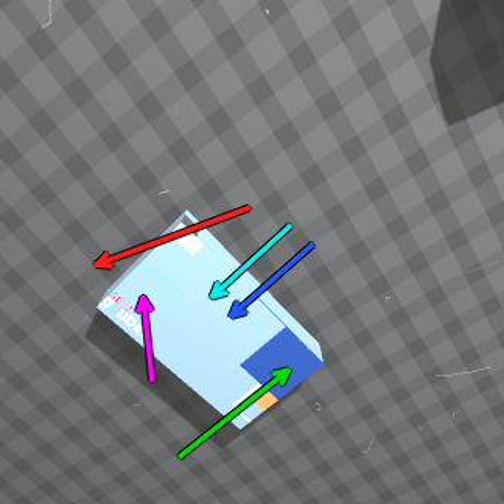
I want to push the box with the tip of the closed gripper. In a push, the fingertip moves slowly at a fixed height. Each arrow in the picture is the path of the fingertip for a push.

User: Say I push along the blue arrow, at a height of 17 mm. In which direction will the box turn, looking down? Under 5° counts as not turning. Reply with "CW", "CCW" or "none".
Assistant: none
